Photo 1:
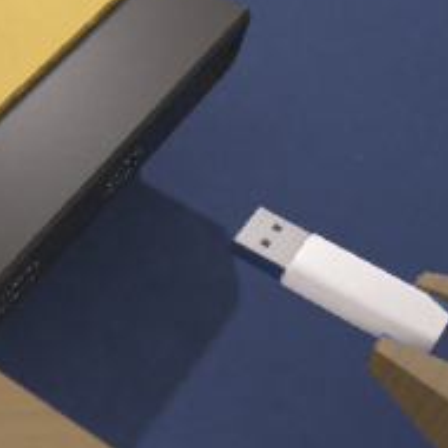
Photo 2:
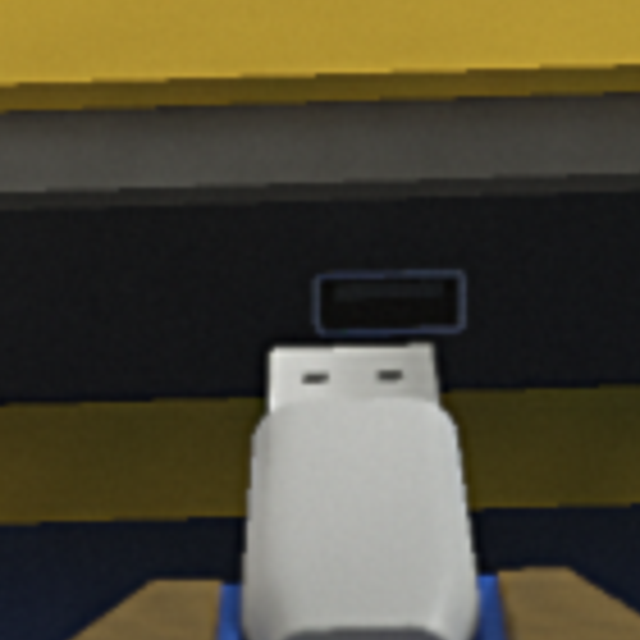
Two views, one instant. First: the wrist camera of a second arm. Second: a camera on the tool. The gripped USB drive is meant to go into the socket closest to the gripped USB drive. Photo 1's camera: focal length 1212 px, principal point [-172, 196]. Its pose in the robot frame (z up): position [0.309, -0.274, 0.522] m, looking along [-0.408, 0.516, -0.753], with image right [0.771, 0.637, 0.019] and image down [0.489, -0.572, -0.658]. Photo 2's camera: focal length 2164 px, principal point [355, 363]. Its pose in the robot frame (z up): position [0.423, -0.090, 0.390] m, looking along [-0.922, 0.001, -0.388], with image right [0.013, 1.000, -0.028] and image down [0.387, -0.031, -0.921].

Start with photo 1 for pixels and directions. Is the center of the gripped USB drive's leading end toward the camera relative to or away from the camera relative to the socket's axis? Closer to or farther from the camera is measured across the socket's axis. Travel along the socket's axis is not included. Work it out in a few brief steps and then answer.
Photo 1: tip at [243, 228], socket at [124, 170]
Photo 2: tip at [352, 374], socket at [390, 303]
Let g be the gap along the axis, d the offset away from photo 1's camera, and s the offset downward in photo 1
s ≈ -1.5 mm
In photo 1 it looks 27.3 mm out along the axis: 0.97 g + 0.22 d = 27.3
In photo 2 it looks -3.2 mm across the axis (right is positive): 0.65 d - 0.76 s = -3.2
Solving: g = 29.7 mm, d = -6.7 mm
Final answer: toward
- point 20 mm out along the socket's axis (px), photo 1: [203, 214]
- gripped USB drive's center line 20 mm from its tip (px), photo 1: [332, 277]
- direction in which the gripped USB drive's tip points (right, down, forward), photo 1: [-0.77, -0.49, 0.41]
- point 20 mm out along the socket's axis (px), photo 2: [397, 393]
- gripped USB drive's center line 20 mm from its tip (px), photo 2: [356, 493]
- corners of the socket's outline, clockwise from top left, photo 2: [319, 279], [459, 275], [460, 326], [320, 330]
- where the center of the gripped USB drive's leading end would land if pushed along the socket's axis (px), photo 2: [348, 241]
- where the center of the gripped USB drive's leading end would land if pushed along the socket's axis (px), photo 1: [121, 161]

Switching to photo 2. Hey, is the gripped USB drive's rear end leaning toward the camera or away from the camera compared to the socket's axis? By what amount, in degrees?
0 degrees
